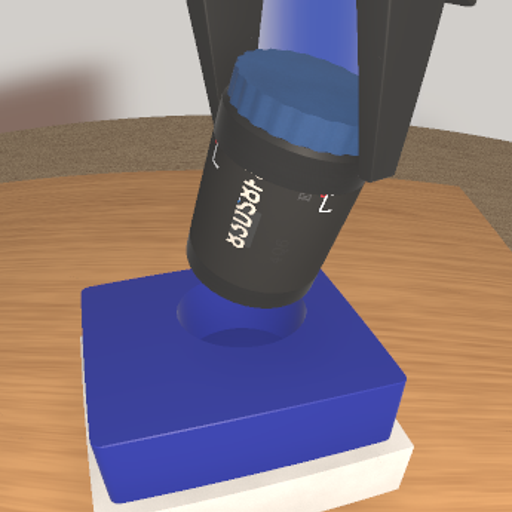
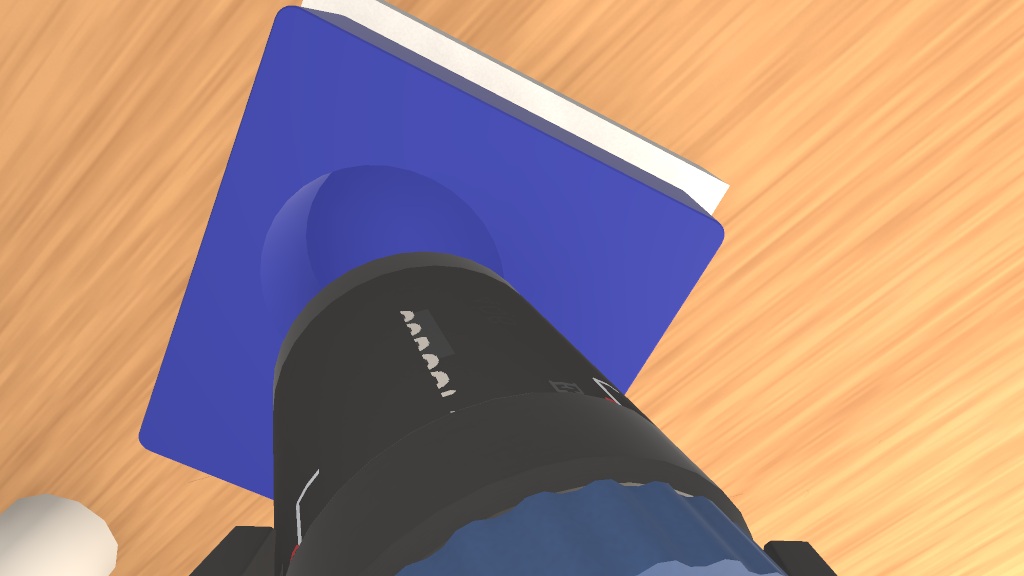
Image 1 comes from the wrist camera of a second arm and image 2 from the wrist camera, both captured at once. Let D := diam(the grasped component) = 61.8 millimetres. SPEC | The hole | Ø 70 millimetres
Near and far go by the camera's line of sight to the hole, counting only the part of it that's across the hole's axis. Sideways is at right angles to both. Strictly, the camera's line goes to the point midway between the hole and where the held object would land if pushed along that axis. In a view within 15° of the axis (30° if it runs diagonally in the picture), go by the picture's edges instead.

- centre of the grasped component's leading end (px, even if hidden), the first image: (250, 260)
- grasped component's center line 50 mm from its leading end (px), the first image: (281, 176)
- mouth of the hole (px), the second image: (382, 287)
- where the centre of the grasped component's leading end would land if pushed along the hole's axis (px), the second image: (436, 313)
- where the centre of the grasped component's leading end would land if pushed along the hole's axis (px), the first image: (250, 325)
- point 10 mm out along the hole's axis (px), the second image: (374, 300)
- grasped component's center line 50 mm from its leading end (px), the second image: (476, 515)
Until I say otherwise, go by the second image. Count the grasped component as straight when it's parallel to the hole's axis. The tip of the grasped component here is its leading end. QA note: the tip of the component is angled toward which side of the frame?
Left
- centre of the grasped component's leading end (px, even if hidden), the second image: (414, 376)
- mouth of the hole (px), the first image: (241, 307)
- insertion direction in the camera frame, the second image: [0.02, -0.35, 0.94]
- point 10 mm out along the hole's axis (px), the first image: (241, 291)
